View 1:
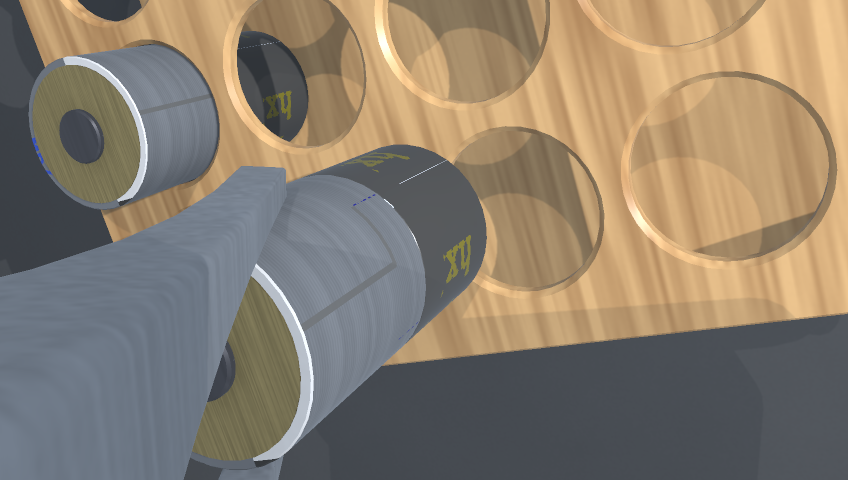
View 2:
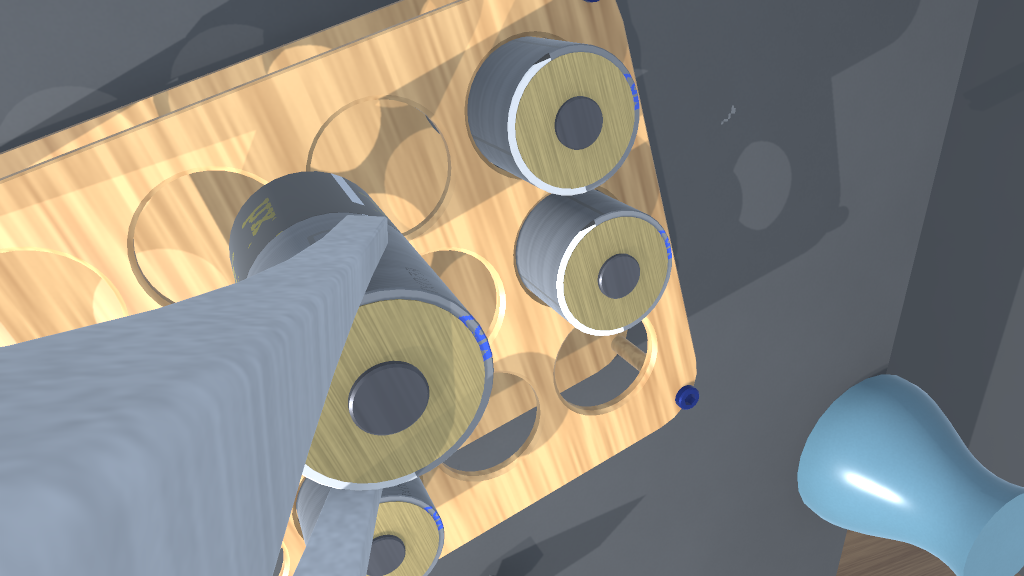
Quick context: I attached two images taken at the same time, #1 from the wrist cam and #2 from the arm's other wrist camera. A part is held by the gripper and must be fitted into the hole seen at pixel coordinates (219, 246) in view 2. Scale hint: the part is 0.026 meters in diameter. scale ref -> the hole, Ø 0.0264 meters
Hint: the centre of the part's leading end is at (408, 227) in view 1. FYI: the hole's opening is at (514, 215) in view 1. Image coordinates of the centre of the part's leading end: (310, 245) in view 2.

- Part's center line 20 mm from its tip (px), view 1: (345, 266)
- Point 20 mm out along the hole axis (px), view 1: (468, 256)
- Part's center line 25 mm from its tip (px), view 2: (341, 305)
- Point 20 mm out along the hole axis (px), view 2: (228, 287)
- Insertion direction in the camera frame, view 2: [-0.41, -0.34, 0.85]
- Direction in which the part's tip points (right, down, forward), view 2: [-0.40, -0.38, 0.83]
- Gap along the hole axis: 9.2 mm
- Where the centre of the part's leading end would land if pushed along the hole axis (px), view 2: (302, 230)
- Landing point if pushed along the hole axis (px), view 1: (431, 210)

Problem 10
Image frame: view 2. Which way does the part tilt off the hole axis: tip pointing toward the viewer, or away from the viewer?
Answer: Toward

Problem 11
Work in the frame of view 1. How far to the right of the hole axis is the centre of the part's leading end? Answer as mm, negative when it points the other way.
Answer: -14.2

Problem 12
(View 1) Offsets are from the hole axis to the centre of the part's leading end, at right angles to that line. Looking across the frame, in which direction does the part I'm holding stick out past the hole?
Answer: To the left.
